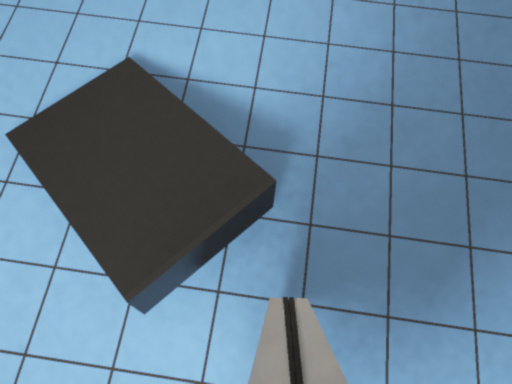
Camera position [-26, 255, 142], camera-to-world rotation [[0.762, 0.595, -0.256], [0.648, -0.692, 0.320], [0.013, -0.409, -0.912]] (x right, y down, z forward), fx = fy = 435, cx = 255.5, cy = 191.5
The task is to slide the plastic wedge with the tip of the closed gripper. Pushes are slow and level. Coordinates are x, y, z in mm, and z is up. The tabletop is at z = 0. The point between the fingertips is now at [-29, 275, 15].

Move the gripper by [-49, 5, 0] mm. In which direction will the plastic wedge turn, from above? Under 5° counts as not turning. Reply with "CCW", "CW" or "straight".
straight
